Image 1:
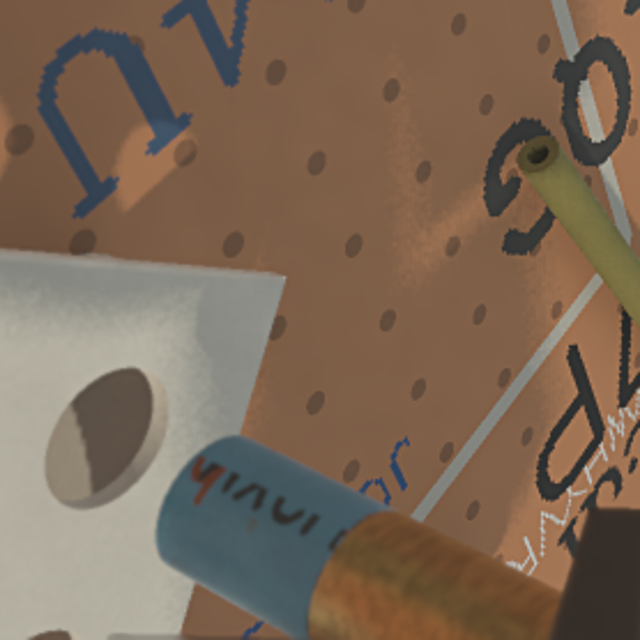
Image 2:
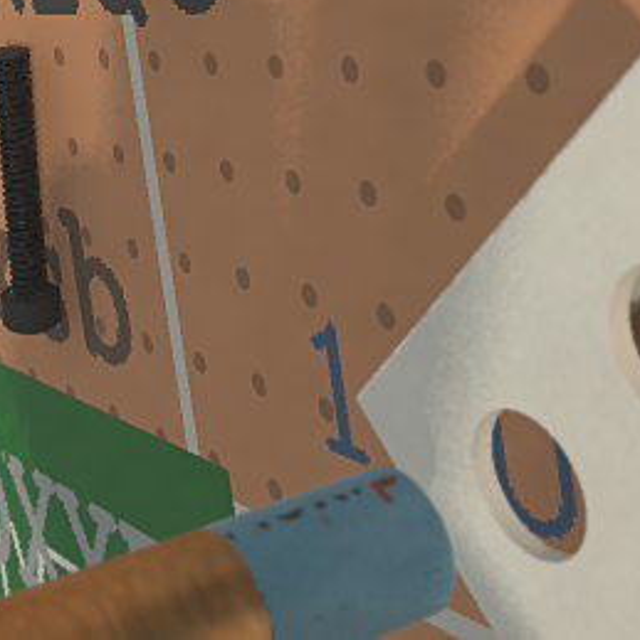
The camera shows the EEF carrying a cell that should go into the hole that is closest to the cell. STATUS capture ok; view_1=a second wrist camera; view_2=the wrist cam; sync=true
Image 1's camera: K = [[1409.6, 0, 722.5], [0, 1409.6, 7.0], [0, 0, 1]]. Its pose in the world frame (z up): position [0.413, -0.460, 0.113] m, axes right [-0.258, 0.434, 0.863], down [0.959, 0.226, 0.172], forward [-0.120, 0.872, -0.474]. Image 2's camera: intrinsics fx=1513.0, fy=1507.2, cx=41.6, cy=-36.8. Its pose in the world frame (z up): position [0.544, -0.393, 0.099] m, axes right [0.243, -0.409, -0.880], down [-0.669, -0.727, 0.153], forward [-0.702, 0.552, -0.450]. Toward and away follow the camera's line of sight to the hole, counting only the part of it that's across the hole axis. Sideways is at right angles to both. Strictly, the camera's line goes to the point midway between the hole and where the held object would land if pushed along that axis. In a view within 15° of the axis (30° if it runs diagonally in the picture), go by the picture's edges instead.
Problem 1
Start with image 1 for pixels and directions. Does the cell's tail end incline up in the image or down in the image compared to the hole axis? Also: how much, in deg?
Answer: 1° down

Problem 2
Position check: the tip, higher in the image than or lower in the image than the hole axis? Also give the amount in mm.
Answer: 0.9 mm lower

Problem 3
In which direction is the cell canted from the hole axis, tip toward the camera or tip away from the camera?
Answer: Toward

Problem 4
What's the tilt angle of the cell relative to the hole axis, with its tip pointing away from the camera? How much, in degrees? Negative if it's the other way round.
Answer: -2

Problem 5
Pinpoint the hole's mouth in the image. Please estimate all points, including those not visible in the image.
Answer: x=109, y=438

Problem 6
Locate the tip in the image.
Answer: x=209, y=500

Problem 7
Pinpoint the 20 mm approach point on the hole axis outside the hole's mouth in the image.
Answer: x=285, y=523

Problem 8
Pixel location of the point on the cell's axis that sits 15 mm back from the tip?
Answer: x=354, y=577

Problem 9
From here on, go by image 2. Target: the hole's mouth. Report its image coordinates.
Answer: x=527, y=485

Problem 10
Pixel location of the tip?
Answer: x=407, y=538

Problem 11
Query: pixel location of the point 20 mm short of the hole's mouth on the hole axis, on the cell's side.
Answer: x=316, y=573

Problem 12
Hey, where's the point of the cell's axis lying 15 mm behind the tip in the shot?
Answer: x=235, y=603

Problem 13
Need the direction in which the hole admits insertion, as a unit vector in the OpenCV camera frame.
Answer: [0.88, -0.15, 0.45]

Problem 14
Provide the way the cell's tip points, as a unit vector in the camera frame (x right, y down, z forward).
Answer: [0.88, -0.12, 0.46]

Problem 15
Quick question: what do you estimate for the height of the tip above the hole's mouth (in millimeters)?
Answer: 12.5

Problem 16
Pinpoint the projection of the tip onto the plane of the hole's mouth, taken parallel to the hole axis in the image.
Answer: x=535, y=484

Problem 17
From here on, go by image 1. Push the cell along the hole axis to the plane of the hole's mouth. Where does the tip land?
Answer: x=102, y=448

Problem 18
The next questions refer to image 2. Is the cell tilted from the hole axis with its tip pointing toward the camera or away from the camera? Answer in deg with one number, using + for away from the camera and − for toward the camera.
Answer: +2
